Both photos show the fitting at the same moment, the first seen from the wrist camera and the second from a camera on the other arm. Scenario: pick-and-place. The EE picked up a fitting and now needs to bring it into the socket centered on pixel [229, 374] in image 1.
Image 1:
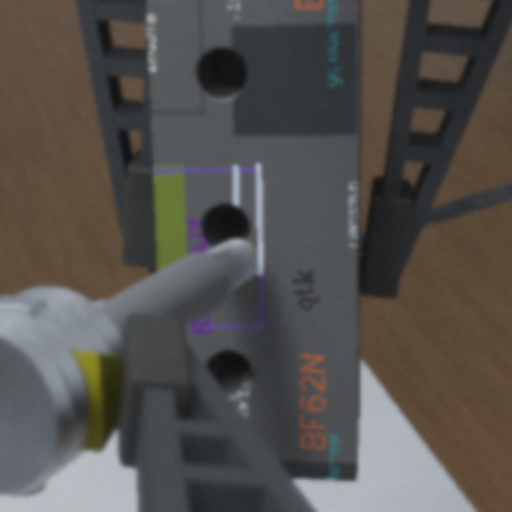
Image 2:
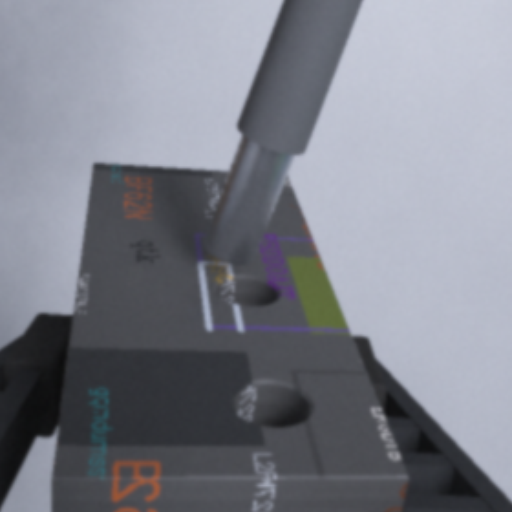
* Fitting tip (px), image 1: (238, 259)
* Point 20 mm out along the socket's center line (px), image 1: (213, 421)
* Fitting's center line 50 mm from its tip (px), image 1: (95, 345)
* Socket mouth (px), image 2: (230, 213)
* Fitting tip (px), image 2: (228, 251)
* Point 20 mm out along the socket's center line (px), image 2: (243, 82)
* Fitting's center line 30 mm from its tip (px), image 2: (311, 30)
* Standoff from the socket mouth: 3.3 mm
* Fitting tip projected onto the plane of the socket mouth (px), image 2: (226, 274)
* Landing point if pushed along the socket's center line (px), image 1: (240, 254)
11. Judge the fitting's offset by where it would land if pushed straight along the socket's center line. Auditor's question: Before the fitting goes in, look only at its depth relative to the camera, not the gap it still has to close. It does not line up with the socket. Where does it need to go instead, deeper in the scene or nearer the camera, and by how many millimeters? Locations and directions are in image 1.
Deeper in the scene, 20.0 mm
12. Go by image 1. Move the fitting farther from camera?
Yes
